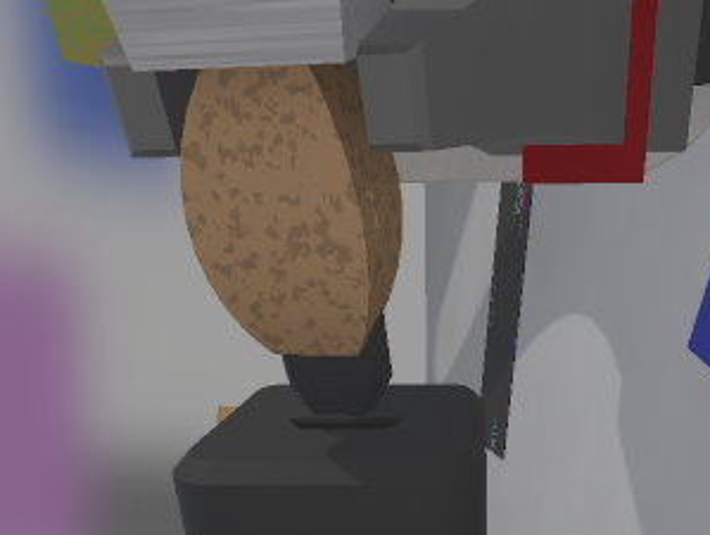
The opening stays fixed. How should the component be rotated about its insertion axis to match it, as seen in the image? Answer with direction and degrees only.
counterclockwise 8 degrees

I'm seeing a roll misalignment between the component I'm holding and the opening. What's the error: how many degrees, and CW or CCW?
8° CW

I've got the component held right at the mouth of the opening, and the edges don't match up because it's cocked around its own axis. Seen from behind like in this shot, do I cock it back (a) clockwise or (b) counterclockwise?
b

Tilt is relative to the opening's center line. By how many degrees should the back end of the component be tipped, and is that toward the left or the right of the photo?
5°, toward the right.

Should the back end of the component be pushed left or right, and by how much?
Right, 5°

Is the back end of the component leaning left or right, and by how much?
Left, 5°

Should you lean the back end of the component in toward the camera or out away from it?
away

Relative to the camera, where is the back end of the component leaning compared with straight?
Toward the camera

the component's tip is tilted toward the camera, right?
no

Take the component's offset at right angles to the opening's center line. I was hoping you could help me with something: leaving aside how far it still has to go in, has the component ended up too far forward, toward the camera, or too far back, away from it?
forward

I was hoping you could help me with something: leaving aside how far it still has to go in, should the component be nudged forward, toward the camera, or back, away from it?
back

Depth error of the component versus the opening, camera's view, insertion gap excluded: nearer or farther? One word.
nearer
